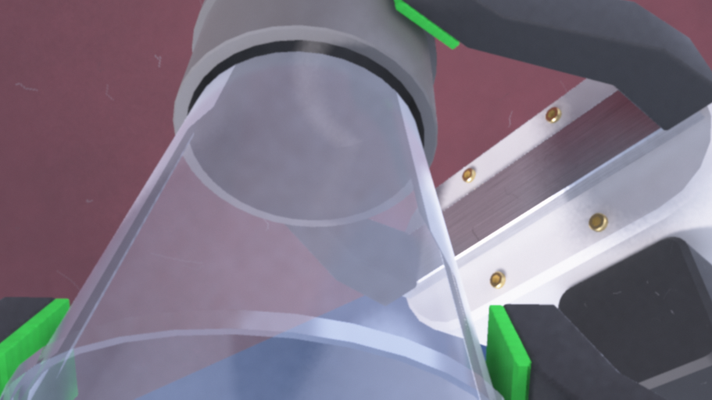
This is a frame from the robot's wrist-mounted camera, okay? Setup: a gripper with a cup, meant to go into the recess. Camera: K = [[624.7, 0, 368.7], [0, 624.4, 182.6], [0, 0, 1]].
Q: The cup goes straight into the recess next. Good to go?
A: Yes. It's lined up and straight, so push it straight in.
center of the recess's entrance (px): (306, 142)
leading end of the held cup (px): (305, 149)
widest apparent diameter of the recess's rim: 239 px
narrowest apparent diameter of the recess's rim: 178 px
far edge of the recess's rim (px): (297, 219)
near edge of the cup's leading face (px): (316, 53)
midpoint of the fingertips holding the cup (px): (280, 349)
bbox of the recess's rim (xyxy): [187, 40, 423, 220]
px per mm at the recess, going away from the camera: 3.8
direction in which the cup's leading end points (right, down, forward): [0.01, -0.71, 0.71]
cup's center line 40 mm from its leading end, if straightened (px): (283, 328)
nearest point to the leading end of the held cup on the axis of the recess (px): (305, 151)
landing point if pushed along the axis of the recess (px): (306, 140)
